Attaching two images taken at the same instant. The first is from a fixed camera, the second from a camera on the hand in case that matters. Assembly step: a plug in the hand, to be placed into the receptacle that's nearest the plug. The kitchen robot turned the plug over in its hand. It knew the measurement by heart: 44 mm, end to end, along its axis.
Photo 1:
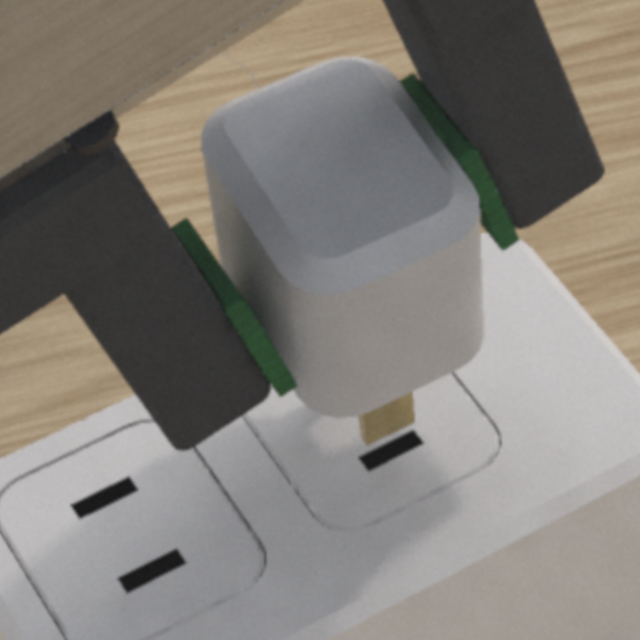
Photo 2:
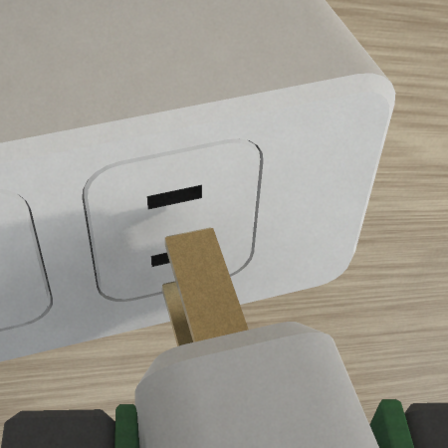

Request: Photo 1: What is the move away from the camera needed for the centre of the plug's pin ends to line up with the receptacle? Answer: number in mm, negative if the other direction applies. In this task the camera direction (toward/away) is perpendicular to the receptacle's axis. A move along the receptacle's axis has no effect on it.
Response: 0.5
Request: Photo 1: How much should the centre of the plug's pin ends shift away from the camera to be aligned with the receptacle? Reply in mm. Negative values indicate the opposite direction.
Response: 0.5
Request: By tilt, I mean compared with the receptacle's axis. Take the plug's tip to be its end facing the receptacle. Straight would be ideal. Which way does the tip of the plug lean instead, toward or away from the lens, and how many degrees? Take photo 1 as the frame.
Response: Away from the lens, 7.7°
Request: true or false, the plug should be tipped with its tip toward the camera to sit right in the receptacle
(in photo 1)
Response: true
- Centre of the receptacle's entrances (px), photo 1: (365, 416)
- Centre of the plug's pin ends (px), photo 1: (362, 391)
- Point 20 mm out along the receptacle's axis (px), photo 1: (344, 301)
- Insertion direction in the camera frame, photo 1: [0.02, 0.69, 0.72]
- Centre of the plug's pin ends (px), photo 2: (185, 258)
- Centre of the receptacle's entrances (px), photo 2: (175, 227)
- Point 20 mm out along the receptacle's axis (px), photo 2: (220, 354)
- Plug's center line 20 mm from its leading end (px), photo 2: (231, 405)
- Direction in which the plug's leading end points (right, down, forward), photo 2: [-0.23, -0.77, 0.60]
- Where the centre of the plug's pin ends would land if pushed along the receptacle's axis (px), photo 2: (175, 230)
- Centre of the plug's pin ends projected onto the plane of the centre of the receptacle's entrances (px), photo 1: (367, 419)
